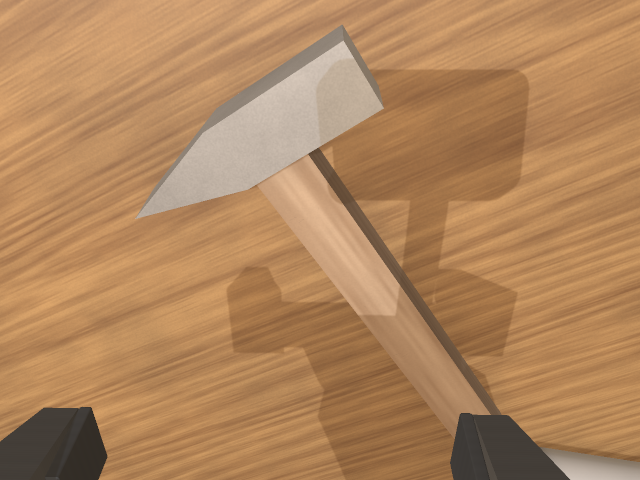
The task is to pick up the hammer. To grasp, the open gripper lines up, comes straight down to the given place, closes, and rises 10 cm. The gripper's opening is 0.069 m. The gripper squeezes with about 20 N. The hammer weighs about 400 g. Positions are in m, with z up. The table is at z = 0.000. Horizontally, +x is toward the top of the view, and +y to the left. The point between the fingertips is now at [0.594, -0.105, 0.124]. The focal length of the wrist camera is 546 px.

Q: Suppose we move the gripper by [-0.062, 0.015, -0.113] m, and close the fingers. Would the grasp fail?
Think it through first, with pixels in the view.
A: Open fingertips: [190, 308] and [350, 310]
Their height above the table: 0.011 m
Way in: a finger hits the hammer at [353, 309].
Answer: Yes

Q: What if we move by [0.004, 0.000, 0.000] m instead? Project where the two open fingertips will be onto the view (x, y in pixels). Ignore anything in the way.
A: [96, 417] and [457, 423]

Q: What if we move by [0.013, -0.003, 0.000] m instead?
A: [99, 383] and [478, 389]
